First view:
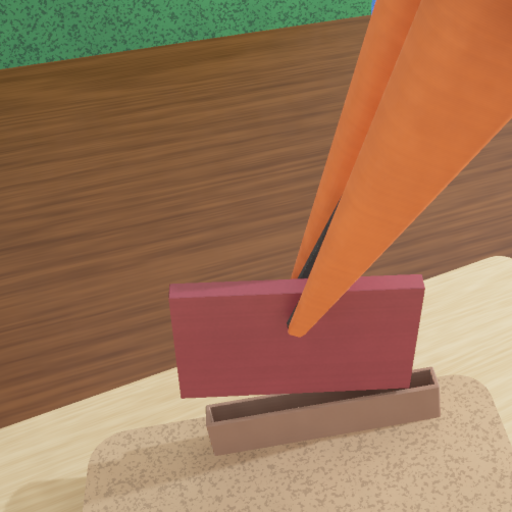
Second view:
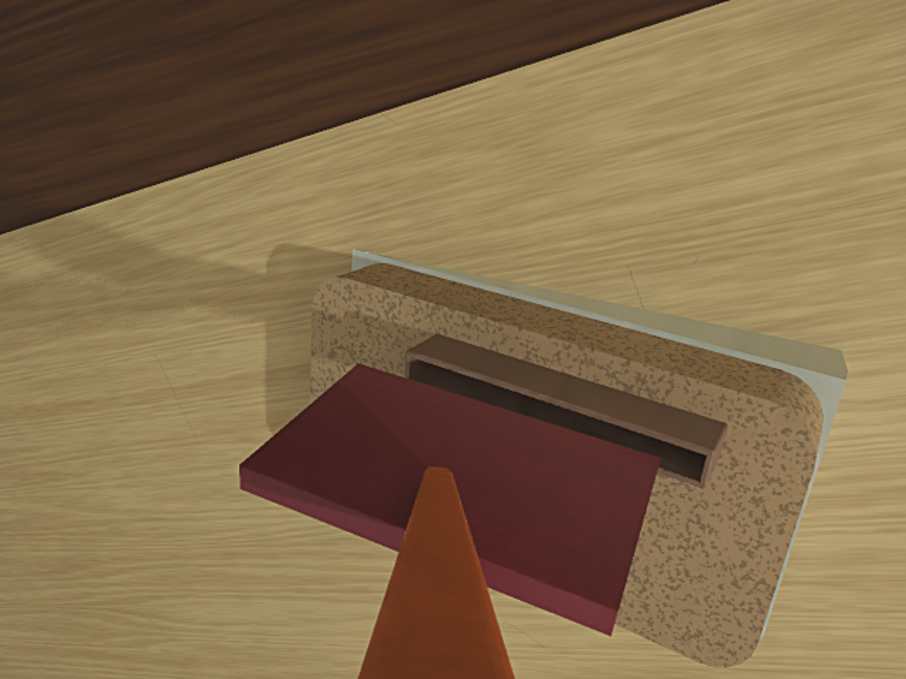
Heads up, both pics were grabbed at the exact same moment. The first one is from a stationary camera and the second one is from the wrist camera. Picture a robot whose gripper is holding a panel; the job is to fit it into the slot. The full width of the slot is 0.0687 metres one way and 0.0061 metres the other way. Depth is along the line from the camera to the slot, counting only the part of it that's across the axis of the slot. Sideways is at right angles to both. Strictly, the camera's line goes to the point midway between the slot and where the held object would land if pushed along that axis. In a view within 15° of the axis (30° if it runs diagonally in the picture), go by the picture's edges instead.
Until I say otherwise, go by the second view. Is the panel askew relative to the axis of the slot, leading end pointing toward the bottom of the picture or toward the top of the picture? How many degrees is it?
Up, 9 degrees
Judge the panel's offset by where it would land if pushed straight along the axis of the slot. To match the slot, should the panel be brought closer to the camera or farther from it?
Closer
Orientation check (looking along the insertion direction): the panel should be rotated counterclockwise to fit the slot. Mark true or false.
True
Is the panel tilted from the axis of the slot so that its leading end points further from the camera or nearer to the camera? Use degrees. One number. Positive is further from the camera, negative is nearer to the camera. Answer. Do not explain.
0
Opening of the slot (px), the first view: (321, 395)
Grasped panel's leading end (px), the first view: (295, 386)
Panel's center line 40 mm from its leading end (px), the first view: (297, 292)
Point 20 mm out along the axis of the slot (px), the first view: (314, 348)
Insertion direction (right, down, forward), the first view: [0.12, 0.80, 0.58]
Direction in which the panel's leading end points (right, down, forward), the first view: [-0.02, 0.76, 0.64]
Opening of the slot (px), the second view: (541, 414)
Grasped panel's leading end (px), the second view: (498, 417)
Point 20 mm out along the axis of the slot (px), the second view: (500, 452)
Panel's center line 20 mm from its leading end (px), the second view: (462, 469)
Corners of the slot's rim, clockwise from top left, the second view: (409, 357), (706, 455), (699, 482), (407, 380)
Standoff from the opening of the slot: 7 mm
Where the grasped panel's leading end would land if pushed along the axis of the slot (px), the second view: (511, 406)
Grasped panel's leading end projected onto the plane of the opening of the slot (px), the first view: (298, 401)
